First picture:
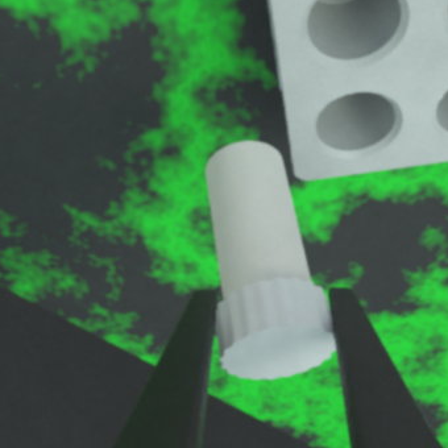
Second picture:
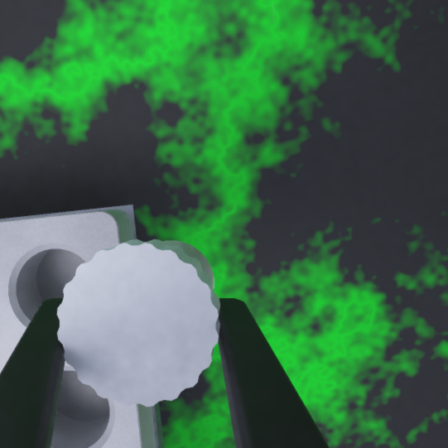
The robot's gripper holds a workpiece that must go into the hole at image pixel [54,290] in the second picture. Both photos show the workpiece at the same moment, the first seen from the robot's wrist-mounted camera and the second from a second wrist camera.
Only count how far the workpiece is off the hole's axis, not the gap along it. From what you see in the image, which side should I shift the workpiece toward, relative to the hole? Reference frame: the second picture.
The left

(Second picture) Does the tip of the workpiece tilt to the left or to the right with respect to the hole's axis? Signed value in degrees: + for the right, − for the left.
4.9

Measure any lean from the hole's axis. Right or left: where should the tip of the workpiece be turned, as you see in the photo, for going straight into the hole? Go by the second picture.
left

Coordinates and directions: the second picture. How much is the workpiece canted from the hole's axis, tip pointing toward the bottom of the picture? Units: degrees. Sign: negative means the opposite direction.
0.3

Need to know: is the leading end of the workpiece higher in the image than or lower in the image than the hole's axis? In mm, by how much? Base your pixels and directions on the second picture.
Higher, 4.3 mm
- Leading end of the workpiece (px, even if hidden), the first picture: (244, 166)
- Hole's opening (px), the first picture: (356, 127)
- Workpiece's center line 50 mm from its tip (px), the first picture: (268, 297)
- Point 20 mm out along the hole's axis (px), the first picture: (366, 172)
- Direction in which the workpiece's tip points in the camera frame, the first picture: [-0.16, -0.80, 0.58]
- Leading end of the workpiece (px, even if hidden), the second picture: (172, 282)
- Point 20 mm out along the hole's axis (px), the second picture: (40, 300)
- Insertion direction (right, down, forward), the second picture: [0.07, -0.01, 1.00]
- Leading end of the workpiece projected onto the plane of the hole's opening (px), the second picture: (172, 277)
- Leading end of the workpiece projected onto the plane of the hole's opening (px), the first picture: (242, 143)

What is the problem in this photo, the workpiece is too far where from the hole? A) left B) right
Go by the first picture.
A

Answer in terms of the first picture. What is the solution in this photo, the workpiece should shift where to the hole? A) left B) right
B

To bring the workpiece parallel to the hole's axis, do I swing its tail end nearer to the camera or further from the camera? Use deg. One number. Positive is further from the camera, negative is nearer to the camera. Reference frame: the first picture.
-0.9

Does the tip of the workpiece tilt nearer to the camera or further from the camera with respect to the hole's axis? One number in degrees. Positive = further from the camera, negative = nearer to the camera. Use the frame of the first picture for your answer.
-0.9
